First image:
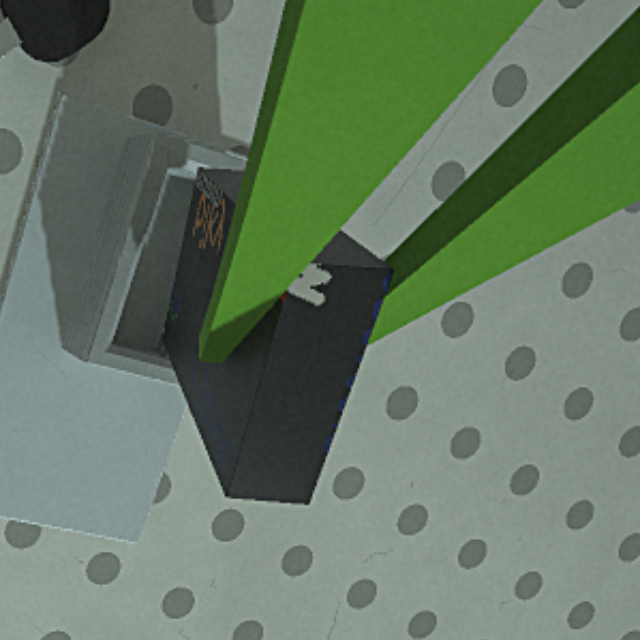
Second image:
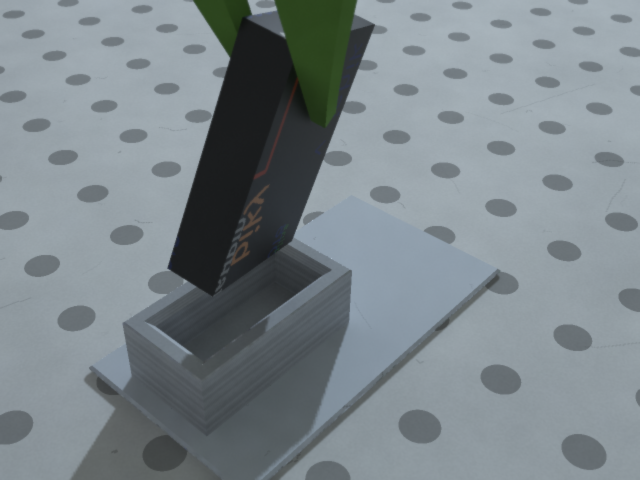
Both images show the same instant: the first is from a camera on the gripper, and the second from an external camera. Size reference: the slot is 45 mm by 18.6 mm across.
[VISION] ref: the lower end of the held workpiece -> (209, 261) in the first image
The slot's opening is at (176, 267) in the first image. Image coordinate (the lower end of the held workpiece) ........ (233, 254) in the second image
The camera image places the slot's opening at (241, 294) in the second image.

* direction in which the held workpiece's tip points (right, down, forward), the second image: [-0.32, 0.82, 0.48]
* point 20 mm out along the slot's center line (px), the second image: (238, 236)
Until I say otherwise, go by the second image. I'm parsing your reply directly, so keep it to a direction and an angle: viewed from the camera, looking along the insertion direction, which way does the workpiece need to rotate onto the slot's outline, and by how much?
clockwise 13°
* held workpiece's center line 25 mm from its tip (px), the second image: (262, 171)
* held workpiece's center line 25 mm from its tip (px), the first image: (237, 301)
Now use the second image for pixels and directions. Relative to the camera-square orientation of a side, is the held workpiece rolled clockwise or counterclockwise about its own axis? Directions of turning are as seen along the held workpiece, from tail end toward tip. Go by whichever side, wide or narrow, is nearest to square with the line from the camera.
clockwise
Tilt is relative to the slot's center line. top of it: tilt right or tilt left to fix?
left
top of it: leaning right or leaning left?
right
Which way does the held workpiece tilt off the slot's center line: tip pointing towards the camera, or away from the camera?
towards
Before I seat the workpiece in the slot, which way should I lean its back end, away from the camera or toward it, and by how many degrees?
Toward the camera, by 5 degrees.
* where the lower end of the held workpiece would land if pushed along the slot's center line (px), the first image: (177, 256)
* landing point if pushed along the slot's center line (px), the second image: (236, 300)
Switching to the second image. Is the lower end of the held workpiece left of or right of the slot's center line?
left
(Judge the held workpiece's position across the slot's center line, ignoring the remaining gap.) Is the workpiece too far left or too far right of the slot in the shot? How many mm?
Left, 1 mm
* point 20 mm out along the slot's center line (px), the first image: (216, 274)
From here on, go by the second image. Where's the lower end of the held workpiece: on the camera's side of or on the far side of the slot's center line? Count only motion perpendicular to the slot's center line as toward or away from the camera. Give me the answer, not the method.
camera's side
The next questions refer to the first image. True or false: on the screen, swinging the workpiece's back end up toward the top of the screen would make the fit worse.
False
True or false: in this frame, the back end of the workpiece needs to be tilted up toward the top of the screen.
True
